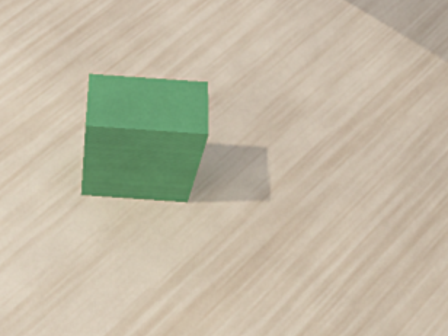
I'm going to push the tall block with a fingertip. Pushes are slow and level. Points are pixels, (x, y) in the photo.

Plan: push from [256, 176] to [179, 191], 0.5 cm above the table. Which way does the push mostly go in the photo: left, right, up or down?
left

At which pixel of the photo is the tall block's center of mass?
[141, 141]

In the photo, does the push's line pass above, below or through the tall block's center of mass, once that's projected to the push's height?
Below it

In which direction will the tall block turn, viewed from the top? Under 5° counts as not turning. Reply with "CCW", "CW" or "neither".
CW
